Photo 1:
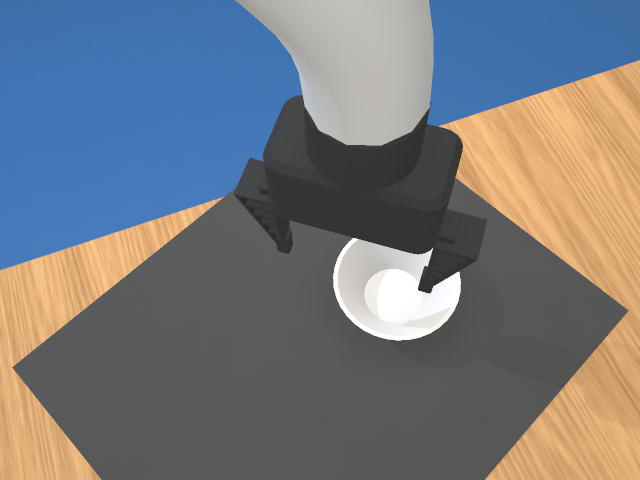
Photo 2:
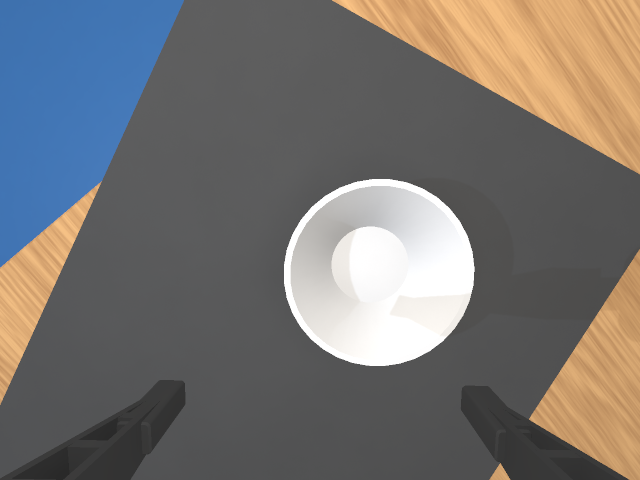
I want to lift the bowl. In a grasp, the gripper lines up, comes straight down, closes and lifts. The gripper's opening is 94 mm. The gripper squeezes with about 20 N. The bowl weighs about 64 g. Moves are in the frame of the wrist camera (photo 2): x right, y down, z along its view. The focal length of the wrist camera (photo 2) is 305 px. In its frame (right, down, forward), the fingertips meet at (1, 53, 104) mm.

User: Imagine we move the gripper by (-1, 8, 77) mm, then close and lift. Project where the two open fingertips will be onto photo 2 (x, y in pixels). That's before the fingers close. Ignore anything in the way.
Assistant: (241, 341) and (398, 344)

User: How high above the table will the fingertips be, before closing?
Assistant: 23 mm

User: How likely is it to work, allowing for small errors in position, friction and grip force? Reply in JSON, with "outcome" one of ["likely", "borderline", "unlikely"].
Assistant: {"outcome": "unlikely"}

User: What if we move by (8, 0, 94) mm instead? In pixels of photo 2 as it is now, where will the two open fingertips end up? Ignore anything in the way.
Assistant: (261, 320) and (405, 322)

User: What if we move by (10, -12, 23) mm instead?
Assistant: (232, 337) and (458, 341)

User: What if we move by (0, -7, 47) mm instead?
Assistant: (226, 331) and (415, 334)

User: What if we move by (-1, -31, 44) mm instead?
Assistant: (224, 284) and (417, 286)
